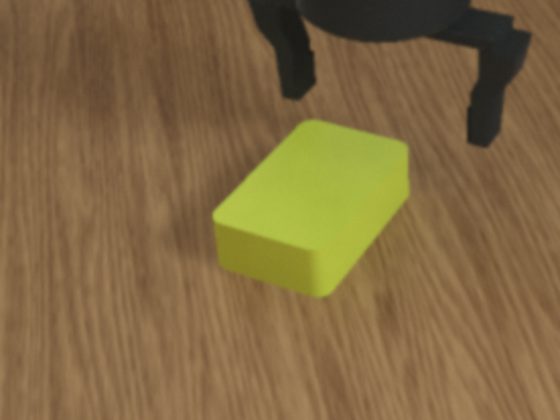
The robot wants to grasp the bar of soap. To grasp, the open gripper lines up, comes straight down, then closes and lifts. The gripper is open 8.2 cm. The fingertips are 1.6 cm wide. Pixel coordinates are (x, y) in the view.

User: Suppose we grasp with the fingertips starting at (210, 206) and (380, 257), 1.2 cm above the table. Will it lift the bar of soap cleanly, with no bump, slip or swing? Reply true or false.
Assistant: true
